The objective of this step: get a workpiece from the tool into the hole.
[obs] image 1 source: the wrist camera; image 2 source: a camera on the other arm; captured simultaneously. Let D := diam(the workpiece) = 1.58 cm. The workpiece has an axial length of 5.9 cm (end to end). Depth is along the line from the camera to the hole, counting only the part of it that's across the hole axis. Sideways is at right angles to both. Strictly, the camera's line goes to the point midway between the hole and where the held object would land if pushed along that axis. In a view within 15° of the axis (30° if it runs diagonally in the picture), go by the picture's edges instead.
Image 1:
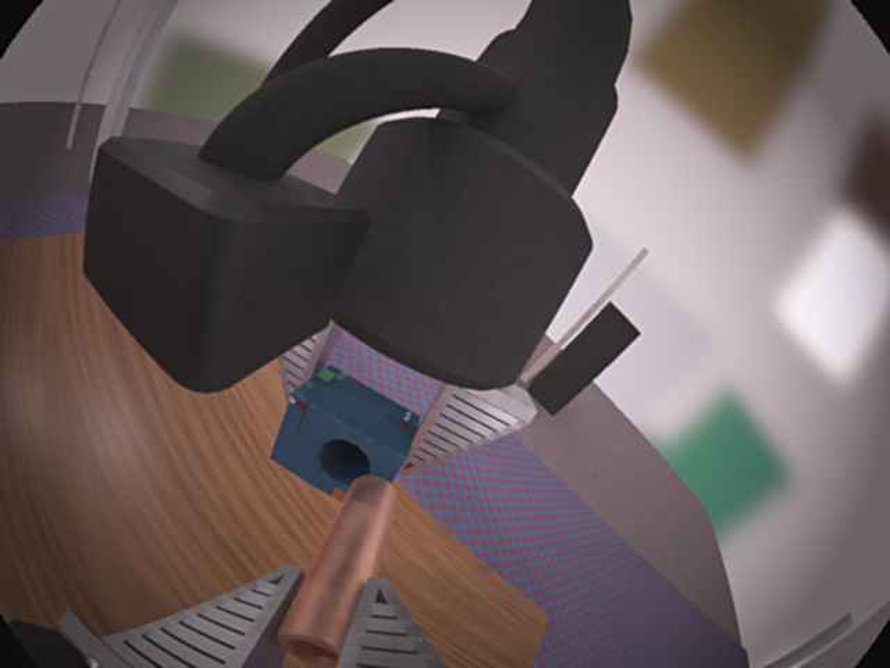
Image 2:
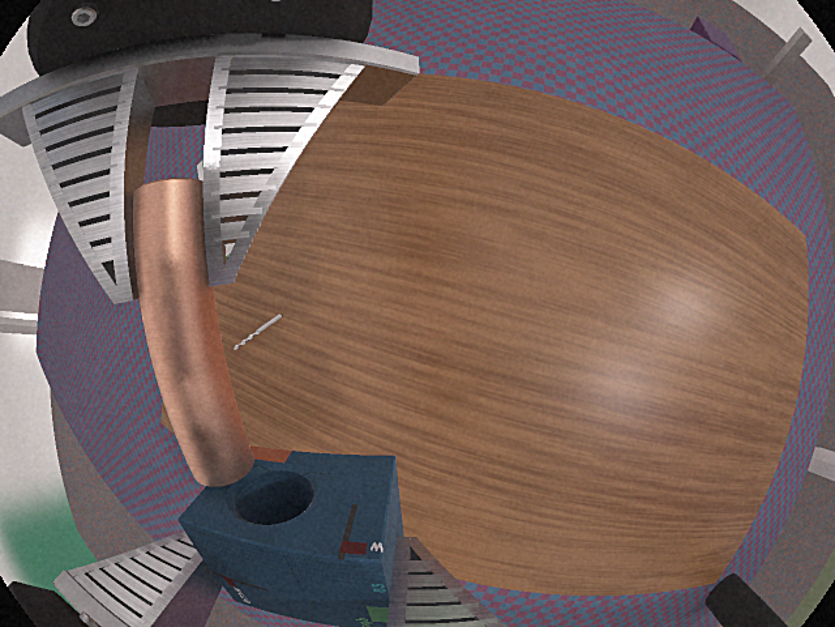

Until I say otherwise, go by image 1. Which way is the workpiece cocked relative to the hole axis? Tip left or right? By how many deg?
1 degree left

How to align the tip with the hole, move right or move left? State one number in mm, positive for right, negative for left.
-13

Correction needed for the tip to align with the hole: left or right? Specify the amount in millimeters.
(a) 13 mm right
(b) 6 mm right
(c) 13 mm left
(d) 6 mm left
c

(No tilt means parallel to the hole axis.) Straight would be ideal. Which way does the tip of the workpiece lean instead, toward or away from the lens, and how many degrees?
Away from the lens, 3°

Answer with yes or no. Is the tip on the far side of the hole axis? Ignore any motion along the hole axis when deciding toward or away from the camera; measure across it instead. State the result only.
yes

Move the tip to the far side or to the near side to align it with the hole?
near side
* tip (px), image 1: [373, 494]
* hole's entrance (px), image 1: [343, 465]
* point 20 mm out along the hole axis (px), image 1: [320, 501]
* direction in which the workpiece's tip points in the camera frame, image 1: [0.03, -0.15, 0.99]
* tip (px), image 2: [223, 464]
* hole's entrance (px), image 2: [271, 490]
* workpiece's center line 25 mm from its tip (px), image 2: [189, 362]
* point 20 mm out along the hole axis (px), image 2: [246, 407]
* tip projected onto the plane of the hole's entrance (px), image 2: [227, 475]
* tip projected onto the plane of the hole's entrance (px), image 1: [376, 489]
